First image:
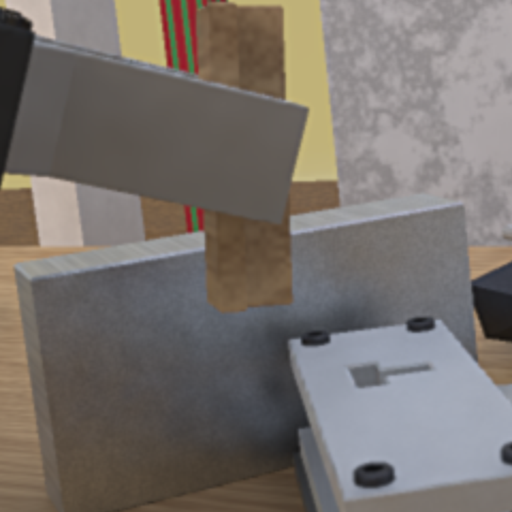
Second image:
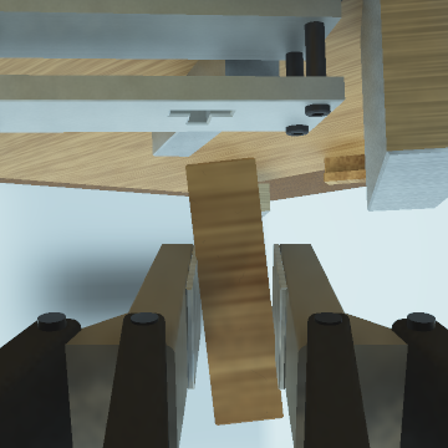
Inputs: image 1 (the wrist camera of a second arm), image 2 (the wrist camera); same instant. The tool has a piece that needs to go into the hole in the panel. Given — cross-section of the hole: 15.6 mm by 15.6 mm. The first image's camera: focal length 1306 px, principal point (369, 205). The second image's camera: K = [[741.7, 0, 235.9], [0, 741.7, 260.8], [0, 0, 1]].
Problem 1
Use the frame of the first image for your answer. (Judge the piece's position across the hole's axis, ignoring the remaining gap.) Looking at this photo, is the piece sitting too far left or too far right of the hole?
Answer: It's sitting too far left.
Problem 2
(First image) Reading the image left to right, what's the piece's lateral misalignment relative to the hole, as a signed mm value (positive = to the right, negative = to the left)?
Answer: -26 mm
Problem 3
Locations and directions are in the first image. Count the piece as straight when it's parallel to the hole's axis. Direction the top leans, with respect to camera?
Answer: Away from the camera.
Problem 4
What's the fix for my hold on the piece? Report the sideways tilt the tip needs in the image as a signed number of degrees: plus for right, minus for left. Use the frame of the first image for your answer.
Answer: 4.2°
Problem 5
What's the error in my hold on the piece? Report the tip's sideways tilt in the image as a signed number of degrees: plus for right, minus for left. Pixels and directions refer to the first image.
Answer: -4.2°
